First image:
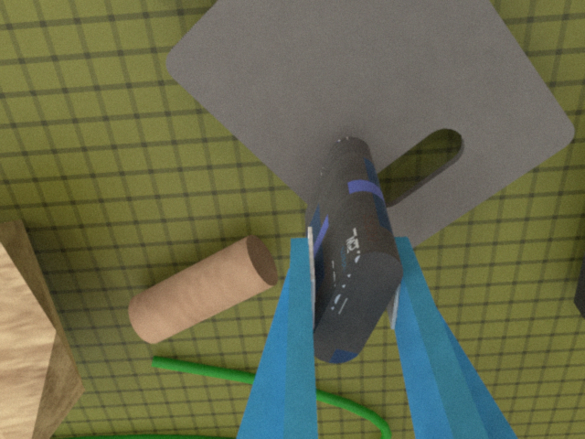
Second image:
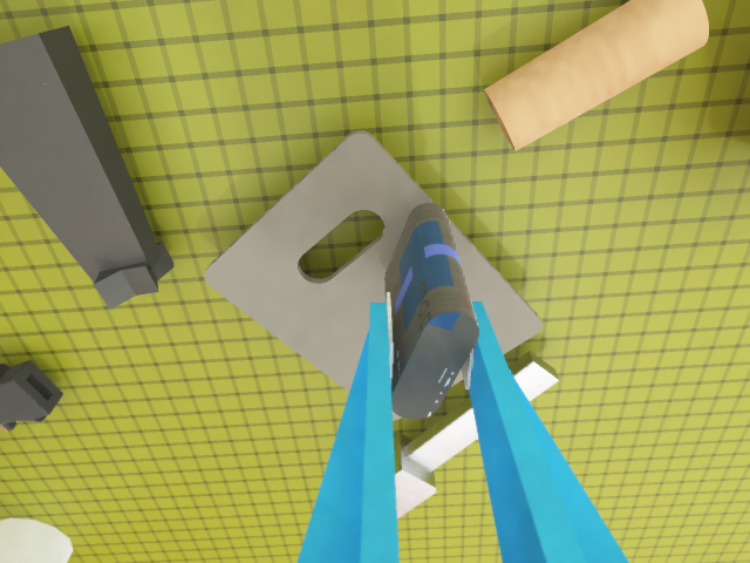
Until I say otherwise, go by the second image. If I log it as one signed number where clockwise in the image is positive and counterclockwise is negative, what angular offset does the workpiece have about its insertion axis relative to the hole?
-29°
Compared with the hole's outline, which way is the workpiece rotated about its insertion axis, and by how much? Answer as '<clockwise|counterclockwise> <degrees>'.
counterclockwise 29
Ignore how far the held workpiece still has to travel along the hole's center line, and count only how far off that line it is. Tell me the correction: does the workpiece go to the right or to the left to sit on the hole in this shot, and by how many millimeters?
To the left, 21.8 millimeters
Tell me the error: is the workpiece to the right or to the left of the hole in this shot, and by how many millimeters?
To the right, 21.8 millimeters
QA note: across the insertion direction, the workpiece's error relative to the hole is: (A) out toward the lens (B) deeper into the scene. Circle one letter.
A
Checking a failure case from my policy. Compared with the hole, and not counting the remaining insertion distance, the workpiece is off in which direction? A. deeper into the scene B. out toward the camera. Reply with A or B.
B
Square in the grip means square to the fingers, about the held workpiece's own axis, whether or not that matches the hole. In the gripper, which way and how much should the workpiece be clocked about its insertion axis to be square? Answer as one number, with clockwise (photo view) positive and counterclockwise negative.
-19°
